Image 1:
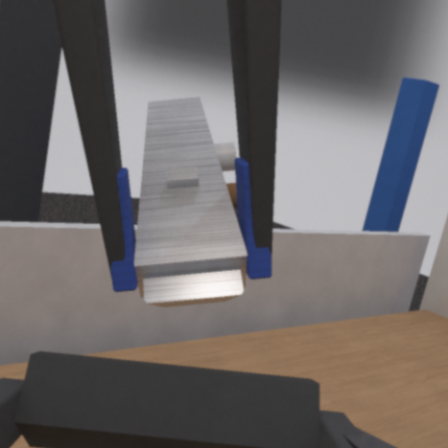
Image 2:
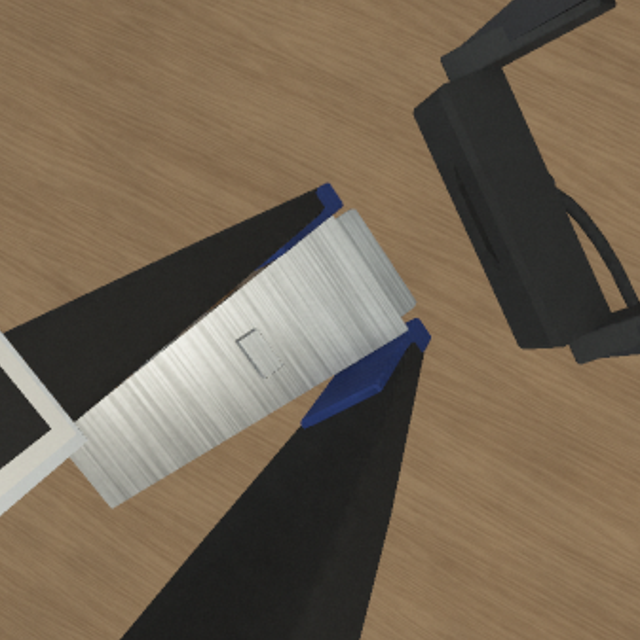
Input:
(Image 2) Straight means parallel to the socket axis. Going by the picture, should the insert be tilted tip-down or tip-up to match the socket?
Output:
tip-down
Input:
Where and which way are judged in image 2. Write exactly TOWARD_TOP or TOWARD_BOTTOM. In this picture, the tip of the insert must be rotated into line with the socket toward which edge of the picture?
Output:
TOWARD_BOTTOM
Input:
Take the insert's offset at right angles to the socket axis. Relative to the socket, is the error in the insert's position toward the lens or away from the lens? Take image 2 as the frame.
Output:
Away from the lens
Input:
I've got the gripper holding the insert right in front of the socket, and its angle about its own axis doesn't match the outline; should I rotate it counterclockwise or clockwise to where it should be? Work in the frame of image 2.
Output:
Rotate it 4° counterclockwise.
